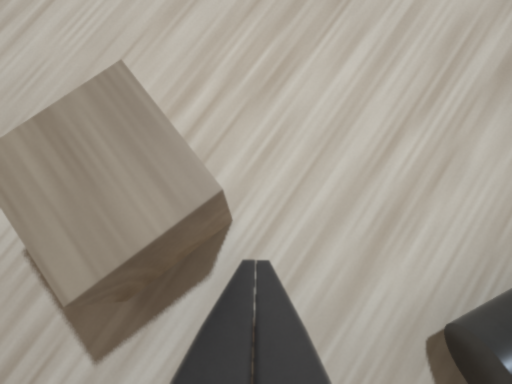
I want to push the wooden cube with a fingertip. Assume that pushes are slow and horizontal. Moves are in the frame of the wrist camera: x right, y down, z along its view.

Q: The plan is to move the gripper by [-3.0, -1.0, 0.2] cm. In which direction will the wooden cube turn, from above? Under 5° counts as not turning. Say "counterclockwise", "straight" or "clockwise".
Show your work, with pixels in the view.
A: The push goes from [255, 275] to [148, 237].
In the view, it goes mostly left.
The center of mass is at [124, 194]. Projected to the push's height, it's at [120, 192].
The push's line passes below the center of mass.
Pushing left, below the center of mass, turns it clockwise.
Answer: clockwise

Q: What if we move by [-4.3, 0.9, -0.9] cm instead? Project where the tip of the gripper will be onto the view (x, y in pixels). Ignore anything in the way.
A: [82, 317]

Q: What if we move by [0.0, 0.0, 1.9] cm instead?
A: [255, 261]

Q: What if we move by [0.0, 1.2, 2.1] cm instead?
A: [255, 300]
